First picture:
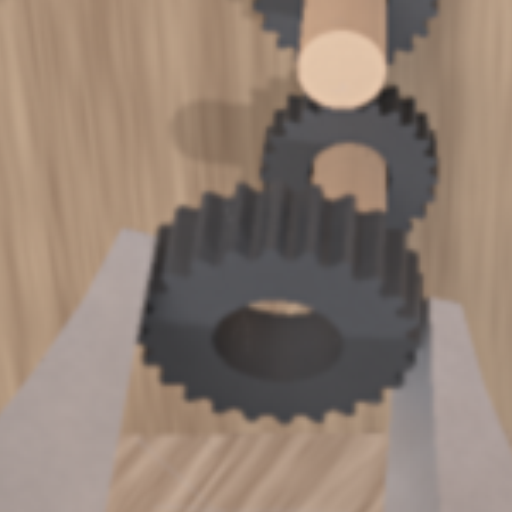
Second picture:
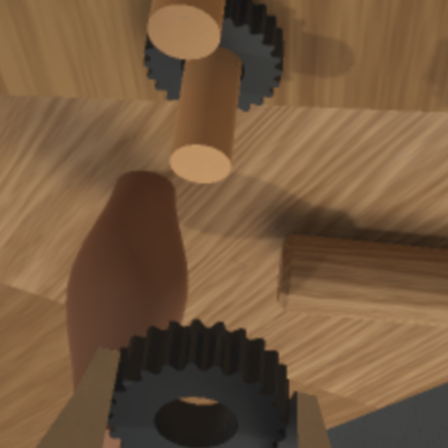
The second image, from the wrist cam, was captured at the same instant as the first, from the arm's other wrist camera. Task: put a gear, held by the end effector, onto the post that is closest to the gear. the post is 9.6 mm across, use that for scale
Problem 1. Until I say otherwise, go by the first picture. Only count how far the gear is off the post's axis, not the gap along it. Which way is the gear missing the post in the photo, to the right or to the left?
It's missing it to the left.
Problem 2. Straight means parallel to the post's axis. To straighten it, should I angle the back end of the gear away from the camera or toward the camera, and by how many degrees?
Toward the camera, 14.1 degrees
